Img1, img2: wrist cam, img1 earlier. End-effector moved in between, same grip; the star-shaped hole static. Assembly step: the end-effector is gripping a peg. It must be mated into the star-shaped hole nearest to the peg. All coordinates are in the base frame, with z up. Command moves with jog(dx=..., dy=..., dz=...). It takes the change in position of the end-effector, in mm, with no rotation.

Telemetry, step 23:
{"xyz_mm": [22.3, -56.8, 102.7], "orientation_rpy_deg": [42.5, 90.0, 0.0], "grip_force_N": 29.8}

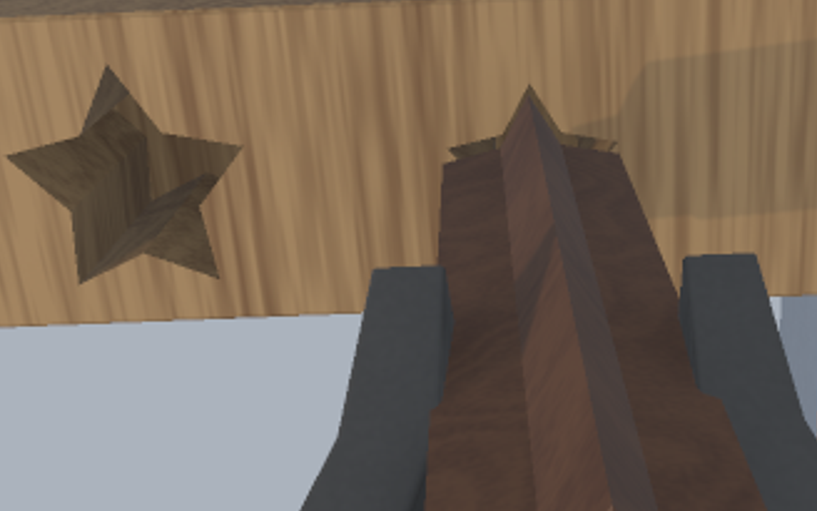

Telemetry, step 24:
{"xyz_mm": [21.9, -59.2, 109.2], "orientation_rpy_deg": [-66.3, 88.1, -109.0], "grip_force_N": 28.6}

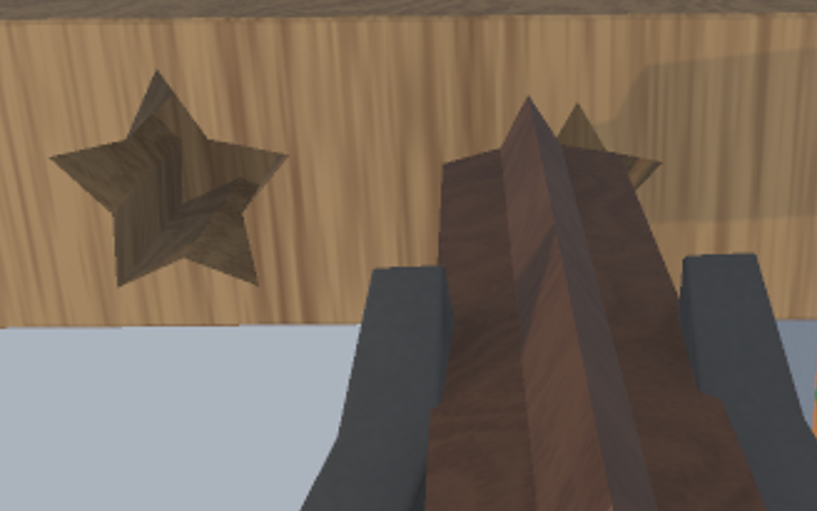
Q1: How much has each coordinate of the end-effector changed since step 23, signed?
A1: [-0.4, -2.4, 6.5]
